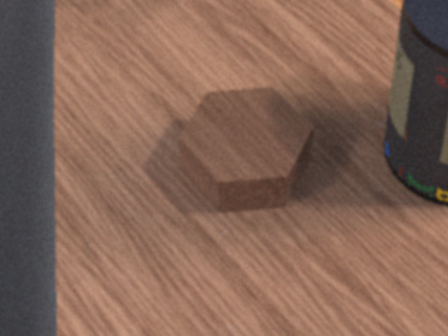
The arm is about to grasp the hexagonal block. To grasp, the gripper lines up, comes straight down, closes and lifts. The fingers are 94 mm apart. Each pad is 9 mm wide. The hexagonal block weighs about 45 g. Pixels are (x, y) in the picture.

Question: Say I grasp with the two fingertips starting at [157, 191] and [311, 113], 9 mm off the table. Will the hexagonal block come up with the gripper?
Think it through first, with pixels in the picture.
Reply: Way in: clear.
The fingers overlap it by 16 mm from their tips.
Width at the pads: 58 mm
Once gripped, the pads press on it head-on.
Weight: about 45 g
Center of mass: [245, 148], 4 mm horizontally from the middle of where it's gripped
The pads can hold that.
Answer: Yes.
